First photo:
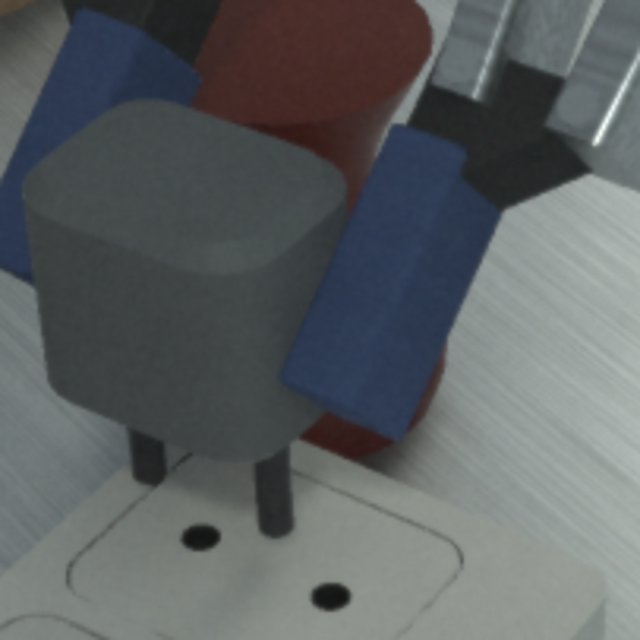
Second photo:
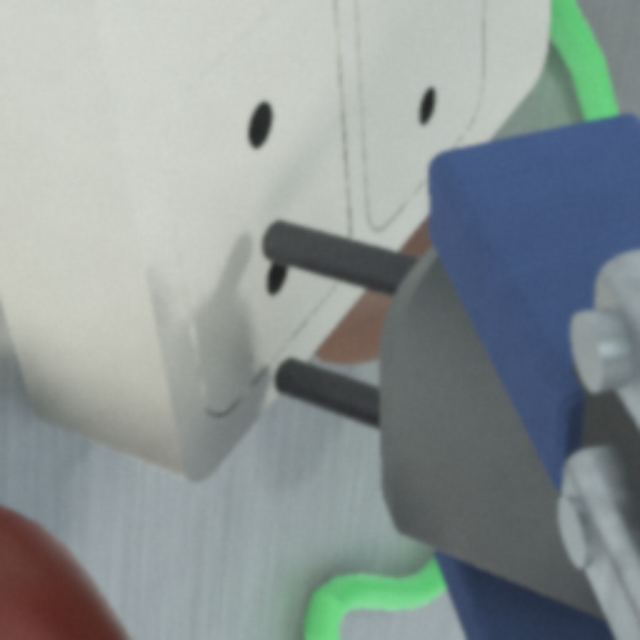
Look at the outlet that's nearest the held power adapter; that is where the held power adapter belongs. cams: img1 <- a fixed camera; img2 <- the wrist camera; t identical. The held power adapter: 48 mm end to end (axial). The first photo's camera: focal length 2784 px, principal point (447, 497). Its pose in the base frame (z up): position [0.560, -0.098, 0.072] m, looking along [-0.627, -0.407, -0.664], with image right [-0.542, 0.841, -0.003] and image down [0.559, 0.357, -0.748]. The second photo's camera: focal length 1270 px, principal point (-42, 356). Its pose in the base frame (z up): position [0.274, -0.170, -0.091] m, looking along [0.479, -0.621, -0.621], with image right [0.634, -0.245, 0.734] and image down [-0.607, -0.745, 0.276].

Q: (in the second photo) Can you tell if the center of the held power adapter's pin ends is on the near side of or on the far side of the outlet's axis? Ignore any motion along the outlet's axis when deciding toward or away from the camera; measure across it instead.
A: far side
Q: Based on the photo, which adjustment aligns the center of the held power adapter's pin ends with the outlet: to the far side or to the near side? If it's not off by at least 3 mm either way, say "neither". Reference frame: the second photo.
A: near side
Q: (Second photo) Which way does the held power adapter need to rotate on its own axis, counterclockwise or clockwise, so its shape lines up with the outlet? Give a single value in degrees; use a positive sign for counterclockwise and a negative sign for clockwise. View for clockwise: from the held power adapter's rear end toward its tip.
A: 0
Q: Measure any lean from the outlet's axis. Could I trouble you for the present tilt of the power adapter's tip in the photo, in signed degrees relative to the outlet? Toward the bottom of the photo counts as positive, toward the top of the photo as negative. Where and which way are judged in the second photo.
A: -2°
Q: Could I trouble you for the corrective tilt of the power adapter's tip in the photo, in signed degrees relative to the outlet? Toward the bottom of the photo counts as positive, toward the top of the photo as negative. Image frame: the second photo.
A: +2°
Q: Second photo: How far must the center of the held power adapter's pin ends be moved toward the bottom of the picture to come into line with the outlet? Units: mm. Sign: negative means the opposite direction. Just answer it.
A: -10.6
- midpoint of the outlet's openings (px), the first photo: (264, 566)
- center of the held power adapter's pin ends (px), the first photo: (212, 502)
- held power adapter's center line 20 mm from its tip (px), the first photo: (200, 369)
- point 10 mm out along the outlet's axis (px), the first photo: (260, 503)
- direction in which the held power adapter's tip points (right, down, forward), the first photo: [0.02, 0.77, 0.64]
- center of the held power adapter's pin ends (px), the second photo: (275, 309)
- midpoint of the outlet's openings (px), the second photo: (269, 203)
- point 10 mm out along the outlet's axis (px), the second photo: (358, 223)
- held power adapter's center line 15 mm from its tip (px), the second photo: (408, 352)
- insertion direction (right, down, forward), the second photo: [-0.73, -0.28, 0.62]
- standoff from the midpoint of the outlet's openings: 2.1 mm
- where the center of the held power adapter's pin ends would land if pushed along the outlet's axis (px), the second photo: (258, 304)
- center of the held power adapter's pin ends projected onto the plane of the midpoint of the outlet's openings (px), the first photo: (213, 515)
